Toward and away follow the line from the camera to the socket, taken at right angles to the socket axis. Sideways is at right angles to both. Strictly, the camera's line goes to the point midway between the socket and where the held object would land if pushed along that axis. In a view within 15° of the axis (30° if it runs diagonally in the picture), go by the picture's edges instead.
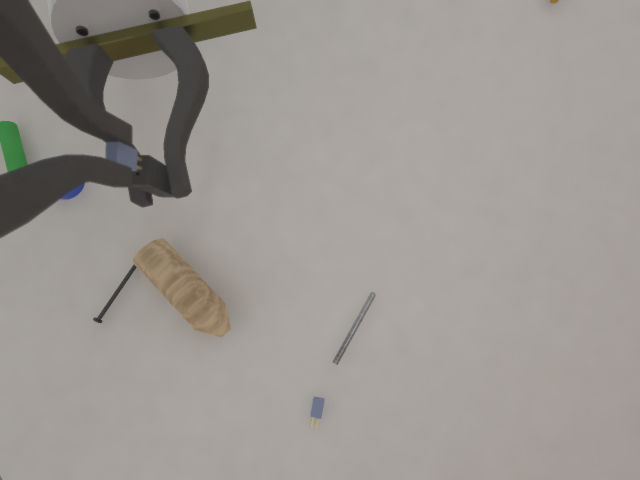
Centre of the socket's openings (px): (137, 169)
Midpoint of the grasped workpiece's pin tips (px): (140, 164)
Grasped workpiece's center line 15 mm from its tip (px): (119, 155)
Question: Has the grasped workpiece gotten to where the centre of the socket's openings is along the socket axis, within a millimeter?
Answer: Yes
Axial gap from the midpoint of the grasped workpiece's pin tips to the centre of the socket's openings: 0.3 mm
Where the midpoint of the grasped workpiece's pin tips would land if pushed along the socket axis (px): (141, 164)
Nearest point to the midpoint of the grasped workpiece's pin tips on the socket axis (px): (137, 169)
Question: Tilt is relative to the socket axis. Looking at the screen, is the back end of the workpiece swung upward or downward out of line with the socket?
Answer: downward
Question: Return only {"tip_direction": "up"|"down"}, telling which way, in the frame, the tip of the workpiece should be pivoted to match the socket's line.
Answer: {"tip_direction": "down"}
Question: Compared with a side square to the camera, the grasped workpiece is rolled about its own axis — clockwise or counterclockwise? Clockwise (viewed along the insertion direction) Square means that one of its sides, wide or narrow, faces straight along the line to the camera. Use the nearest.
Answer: Counterclockwise
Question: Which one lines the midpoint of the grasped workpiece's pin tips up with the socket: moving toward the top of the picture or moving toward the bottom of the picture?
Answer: Down
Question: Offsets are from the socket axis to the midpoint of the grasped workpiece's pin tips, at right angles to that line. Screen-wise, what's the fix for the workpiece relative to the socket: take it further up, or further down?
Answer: Take it further down on the screen.
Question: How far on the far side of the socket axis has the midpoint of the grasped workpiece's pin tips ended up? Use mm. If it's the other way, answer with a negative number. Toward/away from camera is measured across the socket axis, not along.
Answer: -0.4
